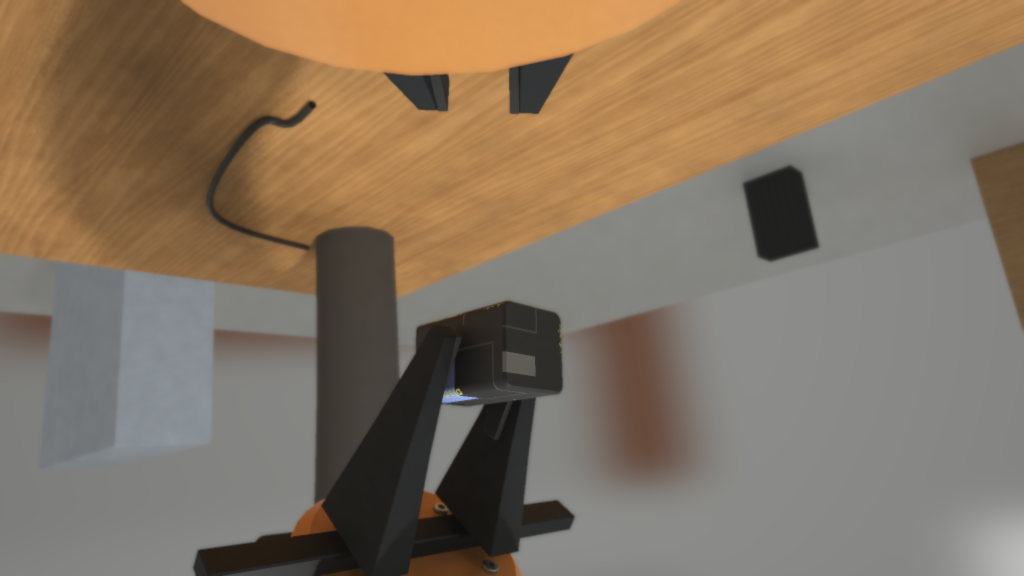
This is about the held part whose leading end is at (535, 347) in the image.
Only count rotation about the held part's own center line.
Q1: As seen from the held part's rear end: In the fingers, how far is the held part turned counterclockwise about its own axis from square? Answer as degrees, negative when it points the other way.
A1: 4

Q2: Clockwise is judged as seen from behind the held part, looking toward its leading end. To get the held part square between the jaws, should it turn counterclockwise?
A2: No

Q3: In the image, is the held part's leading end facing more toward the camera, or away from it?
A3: Toward

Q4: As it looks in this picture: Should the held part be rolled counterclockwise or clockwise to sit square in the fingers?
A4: Counterclockwise

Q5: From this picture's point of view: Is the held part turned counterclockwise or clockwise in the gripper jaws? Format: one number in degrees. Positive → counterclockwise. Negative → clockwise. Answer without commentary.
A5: -4
